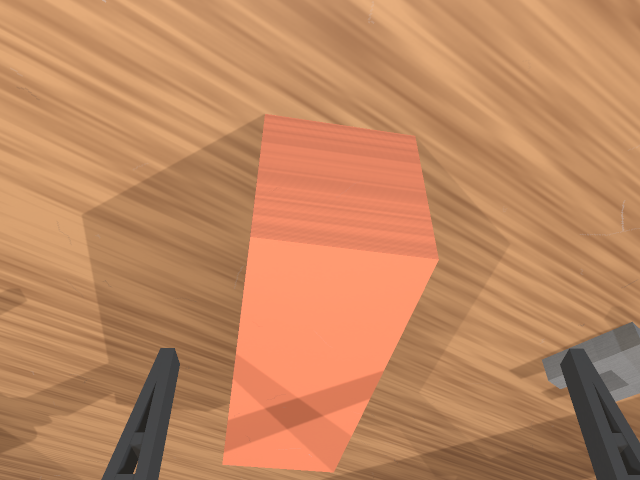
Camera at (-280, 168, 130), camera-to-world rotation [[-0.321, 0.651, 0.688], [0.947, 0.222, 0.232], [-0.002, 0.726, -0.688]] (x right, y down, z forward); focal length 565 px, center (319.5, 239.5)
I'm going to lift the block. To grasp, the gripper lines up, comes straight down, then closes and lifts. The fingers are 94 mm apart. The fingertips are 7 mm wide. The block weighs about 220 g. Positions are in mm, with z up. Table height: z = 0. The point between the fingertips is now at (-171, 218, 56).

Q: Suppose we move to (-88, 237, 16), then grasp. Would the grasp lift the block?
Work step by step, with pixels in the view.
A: Open fingertips: (211, 382) and (447, 383)
Their height above the table: 16 mm
Way in: clear.
The fingers overlap it by 30 mm from their tips.
Width at the pads: 41 mm
Once gripped, the pads press on it head-on.
Weight: about 220 g
Center of mass: (305, 323), 52 mm horizontally from the middle of where it's gripped
The pads can hold that.
Answer: Yes.

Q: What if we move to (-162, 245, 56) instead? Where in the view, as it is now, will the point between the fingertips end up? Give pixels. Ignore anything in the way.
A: (450, 391)

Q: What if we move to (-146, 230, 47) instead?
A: (374, 379)

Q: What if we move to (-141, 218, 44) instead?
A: (328, 375)

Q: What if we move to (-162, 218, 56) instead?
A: (358, 373)

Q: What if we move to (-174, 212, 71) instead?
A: (356, 405)

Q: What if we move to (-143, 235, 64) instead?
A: (390, 444)

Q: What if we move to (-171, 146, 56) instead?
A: (59, 297)
